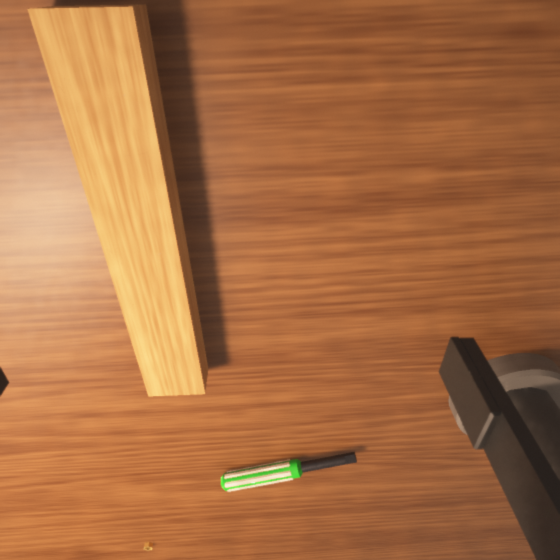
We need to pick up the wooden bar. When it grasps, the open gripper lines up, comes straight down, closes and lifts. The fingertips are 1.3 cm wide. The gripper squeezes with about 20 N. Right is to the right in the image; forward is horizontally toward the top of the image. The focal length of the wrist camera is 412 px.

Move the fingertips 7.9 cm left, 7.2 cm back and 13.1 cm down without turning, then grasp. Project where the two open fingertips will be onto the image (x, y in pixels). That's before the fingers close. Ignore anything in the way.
(26, 286) and (208, 283)

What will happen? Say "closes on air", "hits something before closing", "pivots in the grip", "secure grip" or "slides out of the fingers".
secure grip

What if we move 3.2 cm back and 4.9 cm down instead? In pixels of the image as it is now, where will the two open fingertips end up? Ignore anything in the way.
(99, 325) and (379, 319)
